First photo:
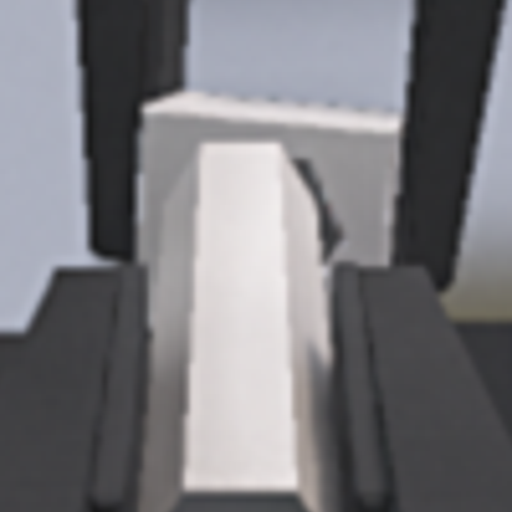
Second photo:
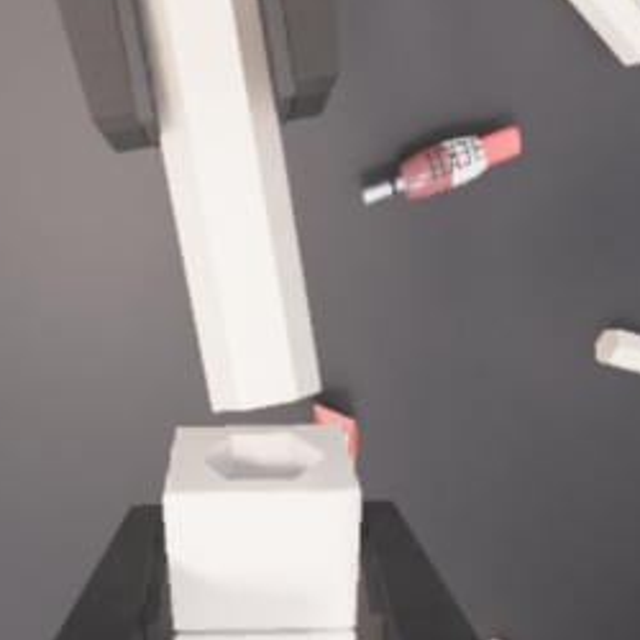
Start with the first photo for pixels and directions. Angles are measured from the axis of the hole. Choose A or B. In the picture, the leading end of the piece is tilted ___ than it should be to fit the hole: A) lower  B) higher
B
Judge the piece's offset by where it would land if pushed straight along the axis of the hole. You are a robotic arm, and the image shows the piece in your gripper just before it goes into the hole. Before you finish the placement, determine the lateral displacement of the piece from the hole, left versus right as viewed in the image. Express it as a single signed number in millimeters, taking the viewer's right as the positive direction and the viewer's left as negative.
-0.6 mm
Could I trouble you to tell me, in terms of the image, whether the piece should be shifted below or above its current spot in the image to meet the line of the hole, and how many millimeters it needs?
Below, 4.5 mm
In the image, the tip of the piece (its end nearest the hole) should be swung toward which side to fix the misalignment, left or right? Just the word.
right
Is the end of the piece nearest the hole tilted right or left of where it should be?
left
